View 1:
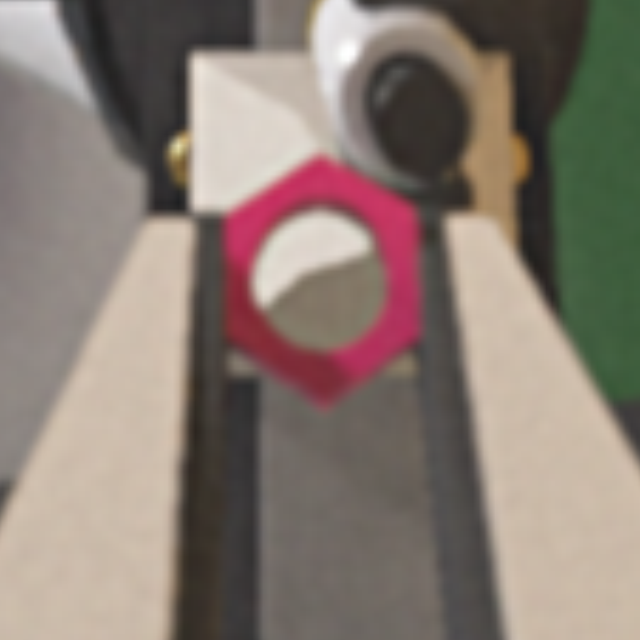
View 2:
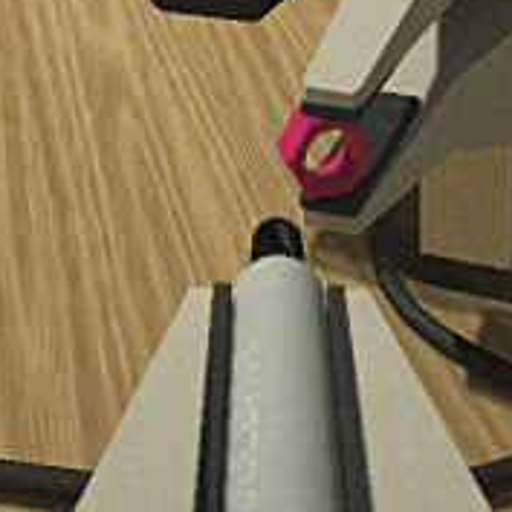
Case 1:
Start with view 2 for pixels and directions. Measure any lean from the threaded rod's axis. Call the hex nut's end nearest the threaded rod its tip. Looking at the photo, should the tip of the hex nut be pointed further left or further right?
It should be pointed further left.
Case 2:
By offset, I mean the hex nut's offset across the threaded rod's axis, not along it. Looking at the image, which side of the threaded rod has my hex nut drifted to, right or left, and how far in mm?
Right, 7 mm
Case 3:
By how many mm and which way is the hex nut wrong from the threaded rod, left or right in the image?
7 mm right
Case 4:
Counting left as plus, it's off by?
-7 mm
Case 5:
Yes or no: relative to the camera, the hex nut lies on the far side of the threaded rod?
No
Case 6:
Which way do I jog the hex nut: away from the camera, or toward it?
away
